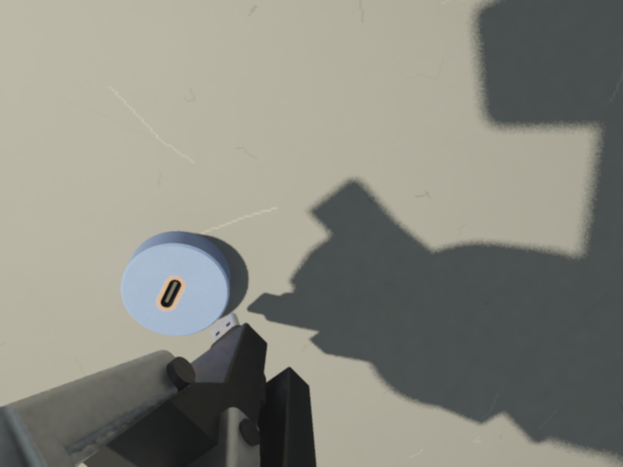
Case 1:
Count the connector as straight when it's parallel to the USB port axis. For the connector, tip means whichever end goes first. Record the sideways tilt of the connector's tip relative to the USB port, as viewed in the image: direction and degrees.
Left, 13.4°
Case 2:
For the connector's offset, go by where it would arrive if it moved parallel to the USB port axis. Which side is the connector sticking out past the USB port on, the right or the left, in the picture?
right
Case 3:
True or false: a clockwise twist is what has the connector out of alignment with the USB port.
True
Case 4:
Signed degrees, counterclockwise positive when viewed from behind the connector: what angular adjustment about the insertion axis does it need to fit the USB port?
+23.2
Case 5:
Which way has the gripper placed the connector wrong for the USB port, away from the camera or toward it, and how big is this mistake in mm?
Away from the camera, 3.9 mm.
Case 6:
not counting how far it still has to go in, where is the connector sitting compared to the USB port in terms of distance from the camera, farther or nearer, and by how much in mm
farther, 3.9 mm
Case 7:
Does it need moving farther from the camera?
No.
